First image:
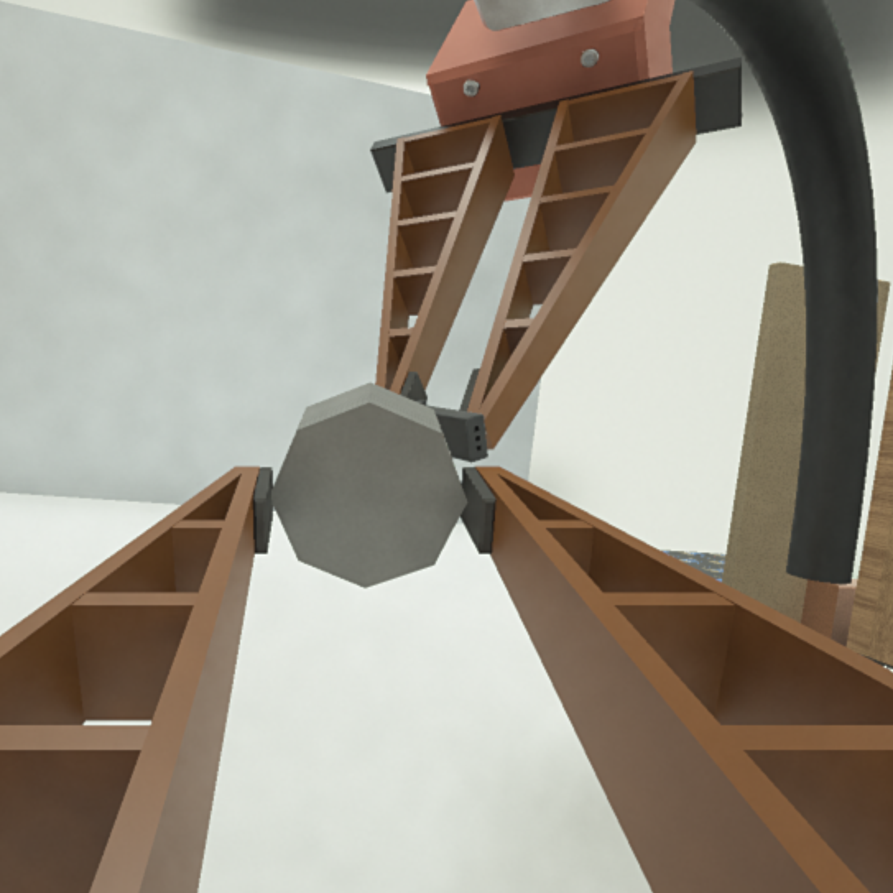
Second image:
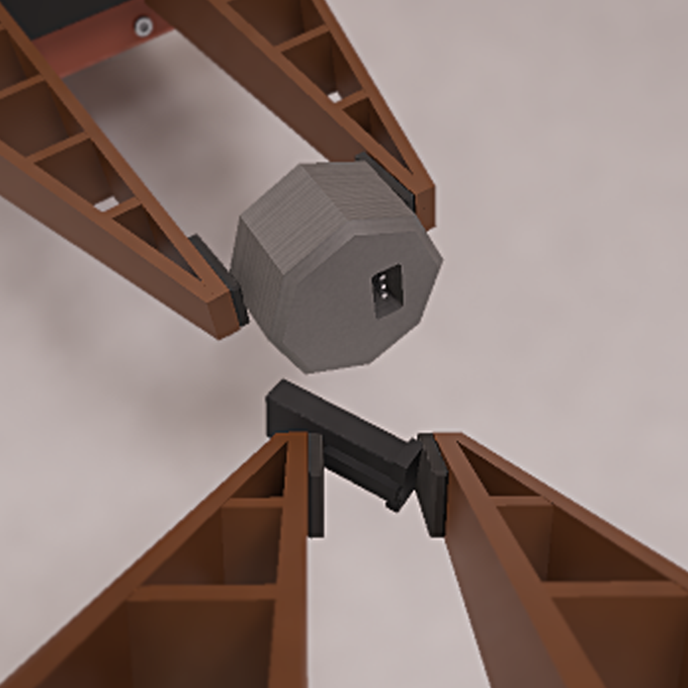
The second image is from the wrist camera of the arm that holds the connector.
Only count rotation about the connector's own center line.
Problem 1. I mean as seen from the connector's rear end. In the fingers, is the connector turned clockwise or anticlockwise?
clockwise
